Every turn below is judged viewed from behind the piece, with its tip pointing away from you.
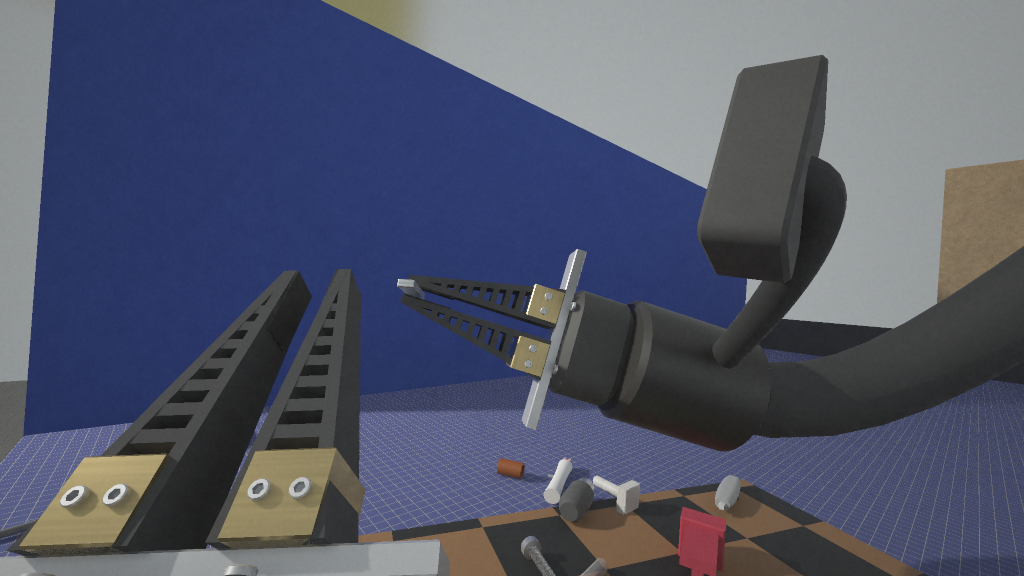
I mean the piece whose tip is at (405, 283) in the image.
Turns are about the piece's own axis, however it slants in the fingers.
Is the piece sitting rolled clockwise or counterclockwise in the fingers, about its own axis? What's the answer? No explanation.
Clockwise
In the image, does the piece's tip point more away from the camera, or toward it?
Toward
